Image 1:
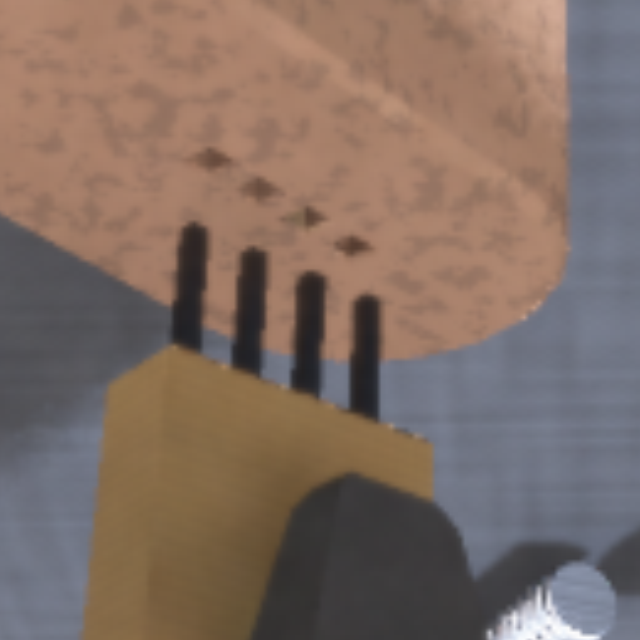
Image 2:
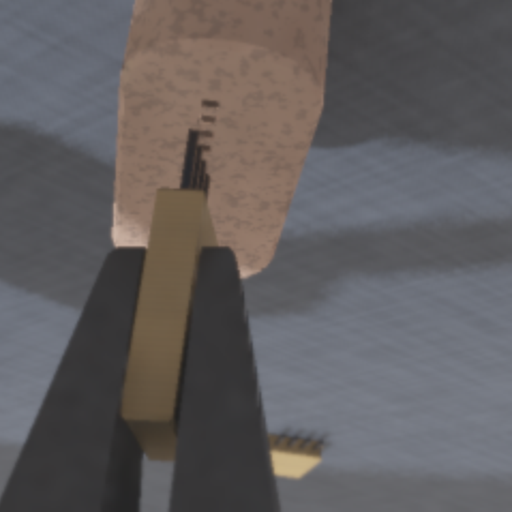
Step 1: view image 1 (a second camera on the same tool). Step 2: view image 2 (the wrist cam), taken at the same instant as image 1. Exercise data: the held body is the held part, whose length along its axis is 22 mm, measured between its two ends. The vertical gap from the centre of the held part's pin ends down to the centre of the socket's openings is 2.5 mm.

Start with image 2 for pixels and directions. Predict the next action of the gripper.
Turn the held part 11° clockwise, as seen from its rear end. Then guide it straight in.
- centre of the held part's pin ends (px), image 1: [283, 265]
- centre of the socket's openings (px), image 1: [282, 207]
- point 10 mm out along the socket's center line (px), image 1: [266, 459]
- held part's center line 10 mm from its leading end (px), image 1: [267, 526]
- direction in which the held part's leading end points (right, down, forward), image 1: [-0.03, -0.80, 0.60]
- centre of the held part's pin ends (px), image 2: [200, 154]
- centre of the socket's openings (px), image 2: [206, 127]
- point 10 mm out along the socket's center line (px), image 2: [190, 242]
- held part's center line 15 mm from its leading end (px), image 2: [173, 337]
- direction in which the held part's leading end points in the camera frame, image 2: [0.07, -0.82, 0.57]
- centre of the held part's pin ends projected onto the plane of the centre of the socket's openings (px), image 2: [204, 127]
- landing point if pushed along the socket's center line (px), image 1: [286, 205]
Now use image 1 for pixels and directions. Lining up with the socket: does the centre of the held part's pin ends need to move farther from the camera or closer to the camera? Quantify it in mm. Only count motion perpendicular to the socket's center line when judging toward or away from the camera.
0.1 mm farther
